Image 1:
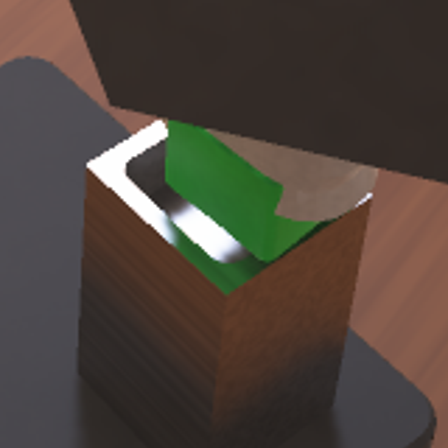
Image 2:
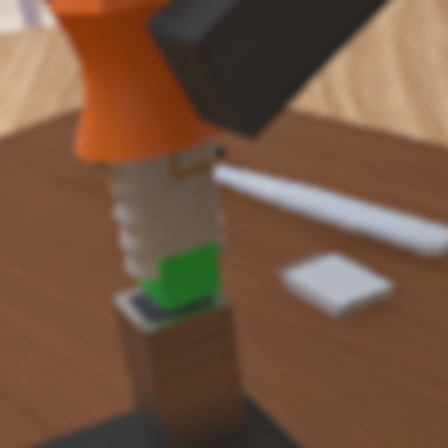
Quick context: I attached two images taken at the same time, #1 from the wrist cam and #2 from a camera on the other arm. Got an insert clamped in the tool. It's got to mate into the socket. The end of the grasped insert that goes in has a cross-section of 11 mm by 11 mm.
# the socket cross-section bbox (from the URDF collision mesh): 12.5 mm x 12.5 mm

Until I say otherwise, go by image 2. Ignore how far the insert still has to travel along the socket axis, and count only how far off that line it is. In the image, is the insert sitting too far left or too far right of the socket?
Right
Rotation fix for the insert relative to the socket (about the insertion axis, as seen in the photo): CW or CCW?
CW
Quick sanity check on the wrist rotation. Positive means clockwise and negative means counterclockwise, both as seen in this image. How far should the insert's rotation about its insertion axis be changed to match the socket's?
3°
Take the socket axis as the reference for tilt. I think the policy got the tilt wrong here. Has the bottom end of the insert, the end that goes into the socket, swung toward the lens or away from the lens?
away
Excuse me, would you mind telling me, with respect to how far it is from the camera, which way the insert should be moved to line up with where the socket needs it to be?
Nearer the camera
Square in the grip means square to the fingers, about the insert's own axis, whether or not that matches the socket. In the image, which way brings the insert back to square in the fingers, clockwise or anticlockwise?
anticlockwise
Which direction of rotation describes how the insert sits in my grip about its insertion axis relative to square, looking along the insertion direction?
Clockwise
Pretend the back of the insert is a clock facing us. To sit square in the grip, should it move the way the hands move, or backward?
It should move backward, 7°.
